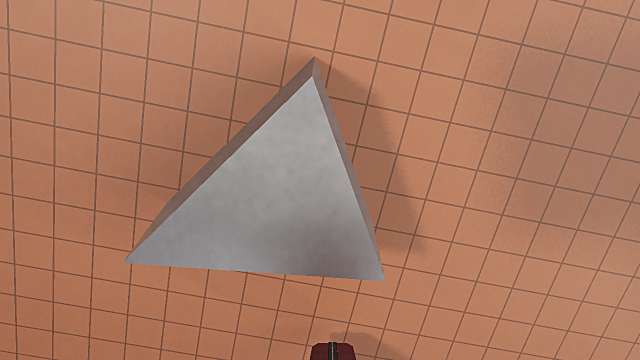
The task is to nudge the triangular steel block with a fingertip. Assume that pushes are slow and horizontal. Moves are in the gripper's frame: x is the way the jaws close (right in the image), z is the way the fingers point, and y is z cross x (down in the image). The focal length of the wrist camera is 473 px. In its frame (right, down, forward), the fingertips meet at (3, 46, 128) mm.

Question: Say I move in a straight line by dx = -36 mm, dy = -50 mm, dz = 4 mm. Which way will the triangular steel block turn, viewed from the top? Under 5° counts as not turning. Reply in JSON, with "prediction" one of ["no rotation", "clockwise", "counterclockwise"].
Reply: {"prediction": "clockwise"}

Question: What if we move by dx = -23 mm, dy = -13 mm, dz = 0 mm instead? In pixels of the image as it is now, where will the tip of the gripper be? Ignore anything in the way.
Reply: (244, 314)
